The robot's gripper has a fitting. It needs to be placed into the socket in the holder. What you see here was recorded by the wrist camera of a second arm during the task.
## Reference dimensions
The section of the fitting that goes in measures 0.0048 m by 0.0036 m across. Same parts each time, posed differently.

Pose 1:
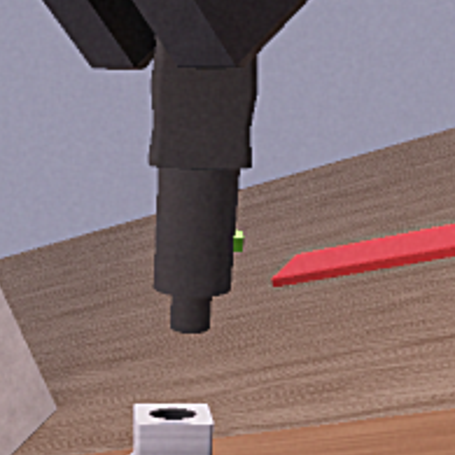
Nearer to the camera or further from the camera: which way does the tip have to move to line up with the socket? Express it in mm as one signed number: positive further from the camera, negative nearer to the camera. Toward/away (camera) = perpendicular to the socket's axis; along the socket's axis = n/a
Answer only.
+1

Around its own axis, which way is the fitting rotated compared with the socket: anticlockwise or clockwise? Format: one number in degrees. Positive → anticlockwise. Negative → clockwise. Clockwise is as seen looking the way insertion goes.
+0.5

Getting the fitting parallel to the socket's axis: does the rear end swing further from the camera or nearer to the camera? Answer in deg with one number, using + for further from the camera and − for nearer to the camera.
+8.6

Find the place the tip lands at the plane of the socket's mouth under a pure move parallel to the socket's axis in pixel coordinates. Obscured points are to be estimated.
(187, 417)

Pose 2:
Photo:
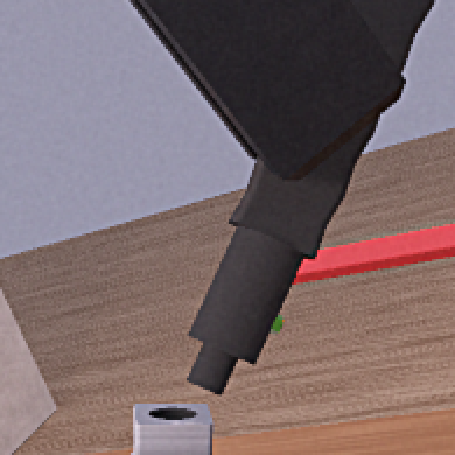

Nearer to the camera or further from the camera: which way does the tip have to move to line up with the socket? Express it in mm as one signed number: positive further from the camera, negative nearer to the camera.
0

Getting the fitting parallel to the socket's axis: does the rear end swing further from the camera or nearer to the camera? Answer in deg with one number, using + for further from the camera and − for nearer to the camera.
-14.1

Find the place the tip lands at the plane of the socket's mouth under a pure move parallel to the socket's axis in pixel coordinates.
(203, 413)

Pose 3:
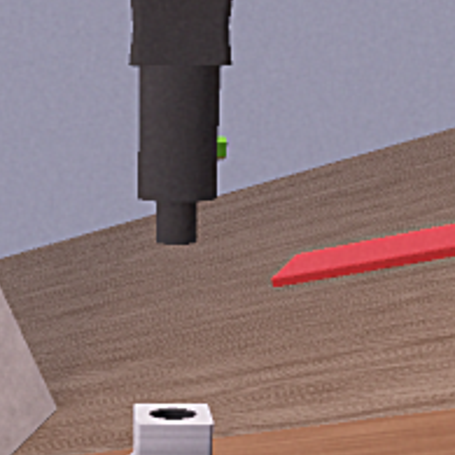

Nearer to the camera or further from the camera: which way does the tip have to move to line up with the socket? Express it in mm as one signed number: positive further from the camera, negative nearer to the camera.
0

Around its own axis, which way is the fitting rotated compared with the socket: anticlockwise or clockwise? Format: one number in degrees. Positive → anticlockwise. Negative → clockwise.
0.0

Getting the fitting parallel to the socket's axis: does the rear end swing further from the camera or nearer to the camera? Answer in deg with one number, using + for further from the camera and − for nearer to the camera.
0.0

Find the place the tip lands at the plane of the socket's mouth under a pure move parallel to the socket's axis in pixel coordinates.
(172, 413)

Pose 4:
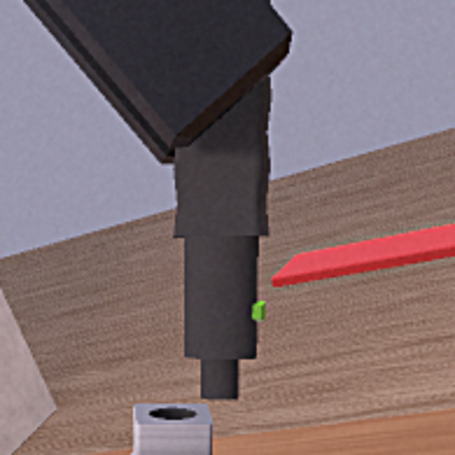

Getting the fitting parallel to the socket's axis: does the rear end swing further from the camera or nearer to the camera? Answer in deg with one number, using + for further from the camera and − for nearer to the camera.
-10.9

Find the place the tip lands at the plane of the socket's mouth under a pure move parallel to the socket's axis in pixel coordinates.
(219, 414)

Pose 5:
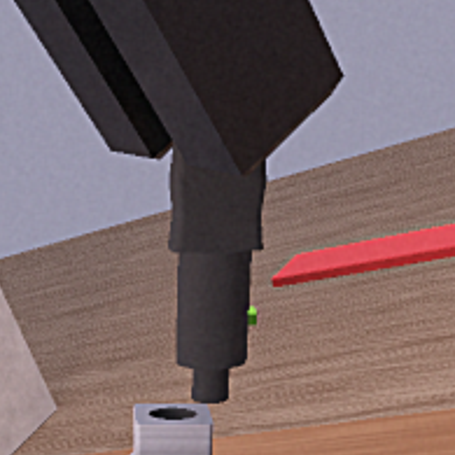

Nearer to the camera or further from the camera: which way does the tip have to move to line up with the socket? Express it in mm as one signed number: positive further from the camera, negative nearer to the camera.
-6

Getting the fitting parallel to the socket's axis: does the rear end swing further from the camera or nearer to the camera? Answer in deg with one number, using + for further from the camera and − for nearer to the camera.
+2.5

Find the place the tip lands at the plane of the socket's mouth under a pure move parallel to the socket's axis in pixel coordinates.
(209, 400)
